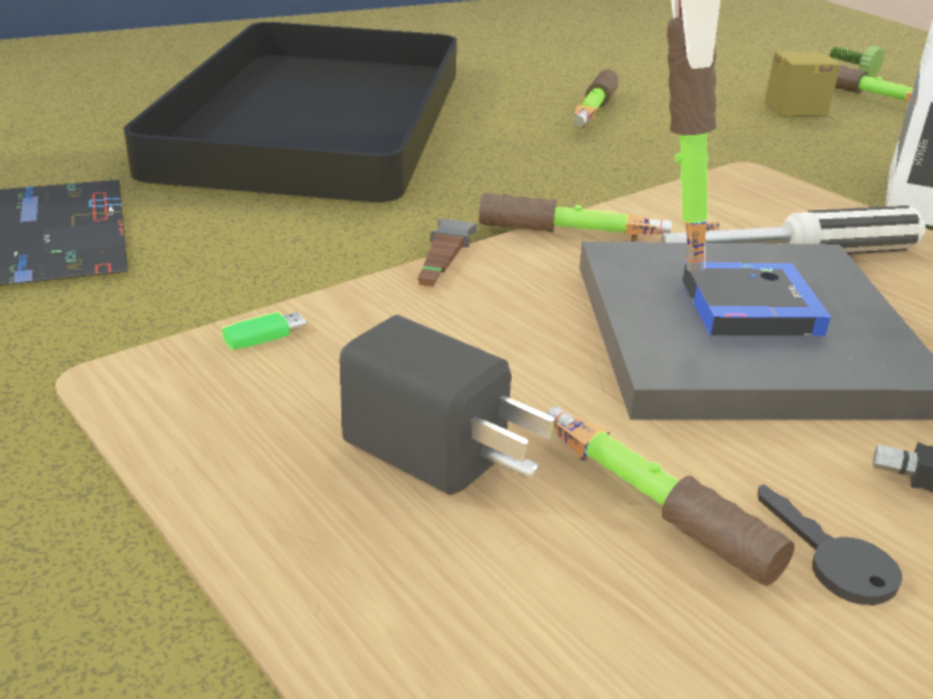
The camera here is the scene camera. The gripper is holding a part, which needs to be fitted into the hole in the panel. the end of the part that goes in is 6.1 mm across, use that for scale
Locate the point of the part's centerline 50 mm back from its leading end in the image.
(693, 121)
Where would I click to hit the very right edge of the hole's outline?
(779, 278)
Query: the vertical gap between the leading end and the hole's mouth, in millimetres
14.7 mm
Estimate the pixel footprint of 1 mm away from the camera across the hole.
1.2
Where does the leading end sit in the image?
(696, 268)
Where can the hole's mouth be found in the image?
(769, 276)
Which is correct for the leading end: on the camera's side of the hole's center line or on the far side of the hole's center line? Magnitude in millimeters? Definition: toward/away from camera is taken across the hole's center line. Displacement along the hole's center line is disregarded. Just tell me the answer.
camera's side, 34.1 mm
